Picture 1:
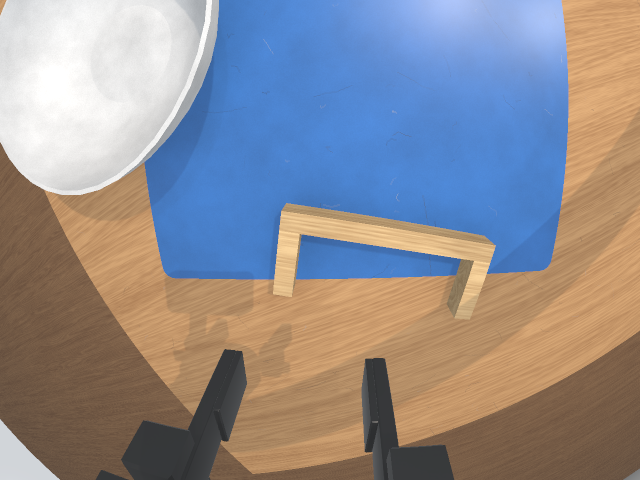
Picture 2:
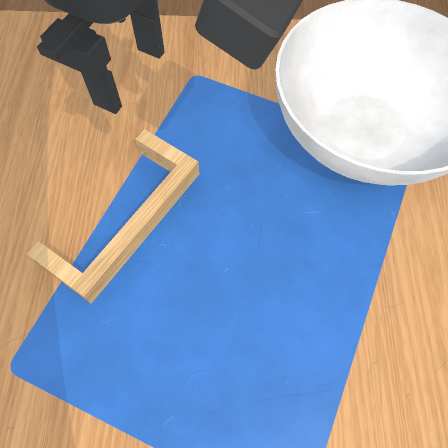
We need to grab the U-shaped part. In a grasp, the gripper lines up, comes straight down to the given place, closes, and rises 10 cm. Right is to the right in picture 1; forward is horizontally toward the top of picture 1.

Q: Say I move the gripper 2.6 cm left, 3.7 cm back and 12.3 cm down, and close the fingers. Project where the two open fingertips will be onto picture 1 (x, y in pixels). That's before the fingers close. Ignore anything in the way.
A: (257, 294) and (316, 297)

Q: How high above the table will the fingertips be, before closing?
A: 1.3 cm

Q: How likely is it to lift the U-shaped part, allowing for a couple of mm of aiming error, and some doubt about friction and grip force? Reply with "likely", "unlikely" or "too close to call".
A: likely

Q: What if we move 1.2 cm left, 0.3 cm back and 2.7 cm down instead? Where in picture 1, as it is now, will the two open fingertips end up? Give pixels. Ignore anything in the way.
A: (235, 332) and (333, 338)

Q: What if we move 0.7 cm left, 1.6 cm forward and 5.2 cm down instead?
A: (254, 274) and (345, 278)

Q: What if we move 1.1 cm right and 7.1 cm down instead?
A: (294, 285) and (375, 288)

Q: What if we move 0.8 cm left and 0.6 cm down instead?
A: (230, 357) and (342, 365)

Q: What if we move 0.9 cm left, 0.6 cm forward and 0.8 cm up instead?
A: (214, 366) and (339, 376)

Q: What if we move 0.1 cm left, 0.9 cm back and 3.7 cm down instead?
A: (262, 332) and (355, 337)

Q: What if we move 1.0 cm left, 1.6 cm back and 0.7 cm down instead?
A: (232, 381) and (336, 390)

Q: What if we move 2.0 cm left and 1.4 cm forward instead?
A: (192, 334) and (311, 344)
